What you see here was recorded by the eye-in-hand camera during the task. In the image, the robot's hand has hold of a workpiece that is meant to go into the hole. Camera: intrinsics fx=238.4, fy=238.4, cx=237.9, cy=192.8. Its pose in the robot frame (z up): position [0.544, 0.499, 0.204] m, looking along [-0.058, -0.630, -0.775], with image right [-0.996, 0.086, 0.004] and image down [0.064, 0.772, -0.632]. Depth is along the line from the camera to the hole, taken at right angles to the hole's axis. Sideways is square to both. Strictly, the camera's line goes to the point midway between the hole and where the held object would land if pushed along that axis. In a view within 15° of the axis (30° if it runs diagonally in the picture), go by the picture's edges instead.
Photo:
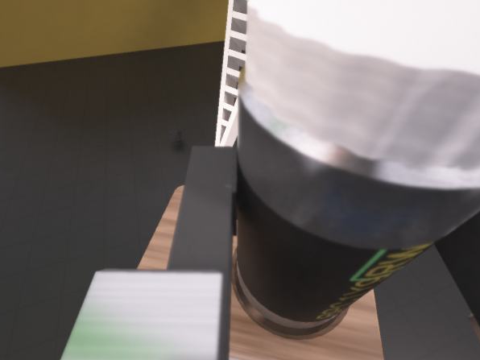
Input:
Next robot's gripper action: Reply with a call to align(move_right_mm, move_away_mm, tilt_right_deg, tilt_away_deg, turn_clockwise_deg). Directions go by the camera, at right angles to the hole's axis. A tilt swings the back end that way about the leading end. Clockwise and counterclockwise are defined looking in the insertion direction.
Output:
align(0.1, -0.5, 0, 0, 0)
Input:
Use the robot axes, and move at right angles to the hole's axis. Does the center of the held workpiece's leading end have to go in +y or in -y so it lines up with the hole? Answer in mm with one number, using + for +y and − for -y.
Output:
1
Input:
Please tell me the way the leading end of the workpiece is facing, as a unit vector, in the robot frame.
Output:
[0.00, 0.00, -1.00]
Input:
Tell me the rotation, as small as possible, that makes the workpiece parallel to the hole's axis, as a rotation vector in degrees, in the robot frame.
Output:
[0, 0, 0]
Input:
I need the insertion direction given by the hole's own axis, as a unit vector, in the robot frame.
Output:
[0.00, 0.00, -1.00]
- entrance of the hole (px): (290, 270)
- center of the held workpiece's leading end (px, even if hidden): (291, 267)
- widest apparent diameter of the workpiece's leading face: 108 px
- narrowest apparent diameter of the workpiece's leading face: 93 px
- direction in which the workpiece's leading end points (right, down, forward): [-0.01, 0.63, 0.77]
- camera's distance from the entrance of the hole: 13.9 cm
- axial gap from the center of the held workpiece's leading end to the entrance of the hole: 2 mm
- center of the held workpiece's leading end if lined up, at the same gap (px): (291, 268)
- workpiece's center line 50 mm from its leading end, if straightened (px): (314, 215)
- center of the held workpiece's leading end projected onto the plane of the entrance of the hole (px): (290, 269)
